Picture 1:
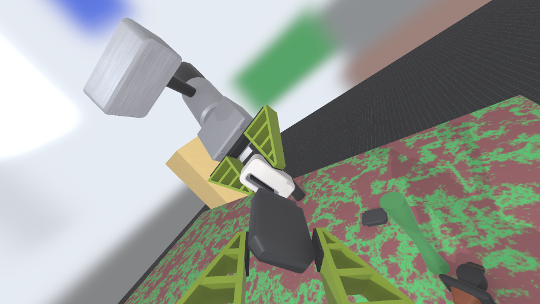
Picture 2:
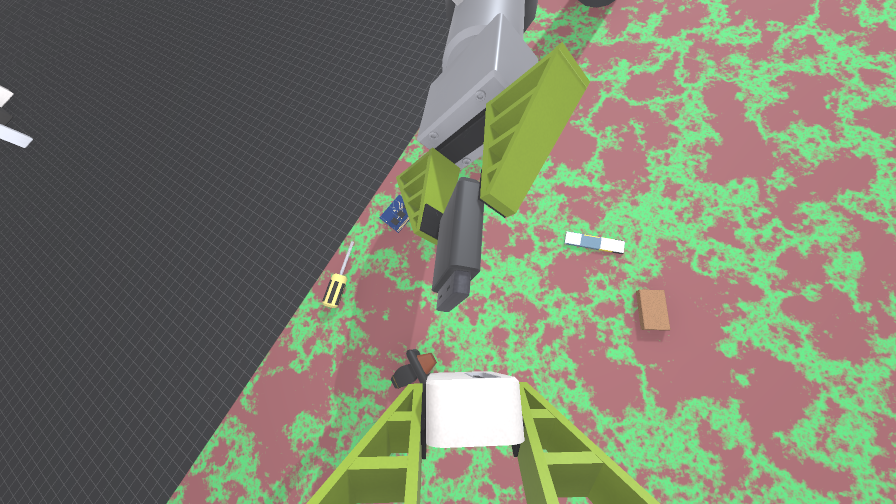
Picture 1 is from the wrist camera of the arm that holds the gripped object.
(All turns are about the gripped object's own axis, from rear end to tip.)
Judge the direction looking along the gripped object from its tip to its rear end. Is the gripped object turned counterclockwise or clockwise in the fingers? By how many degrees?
28° counterclockwise
